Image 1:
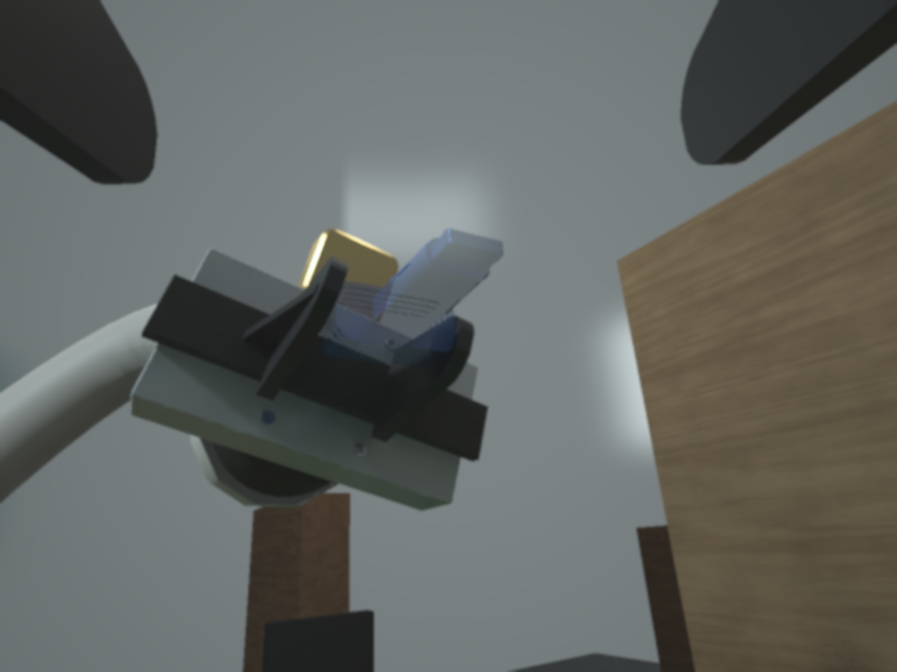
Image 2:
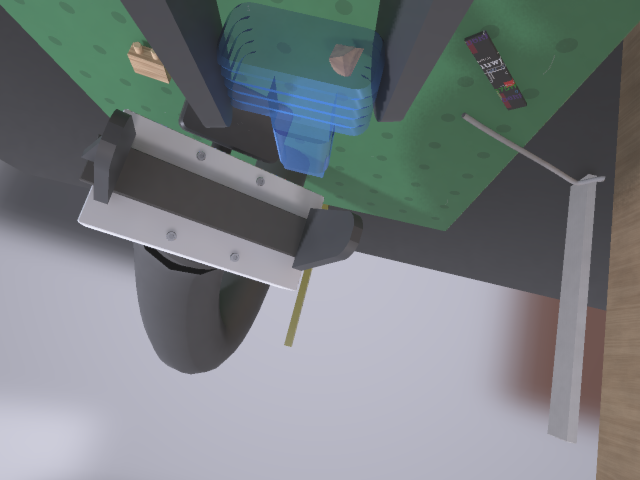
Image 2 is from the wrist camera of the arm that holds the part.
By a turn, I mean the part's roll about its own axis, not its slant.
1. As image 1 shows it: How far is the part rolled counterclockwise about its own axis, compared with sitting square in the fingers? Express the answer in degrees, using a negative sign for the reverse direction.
+17.3
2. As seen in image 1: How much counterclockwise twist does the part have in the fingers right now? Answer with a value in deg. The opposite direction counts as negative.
+17.3
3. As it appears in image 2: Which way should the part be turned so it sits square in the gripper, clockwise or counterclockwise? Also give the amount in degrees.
Counterclockwise, 17.3°
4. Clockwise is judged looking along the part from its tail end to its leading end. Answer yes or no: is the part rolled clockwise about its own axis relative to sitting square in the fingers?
Yes
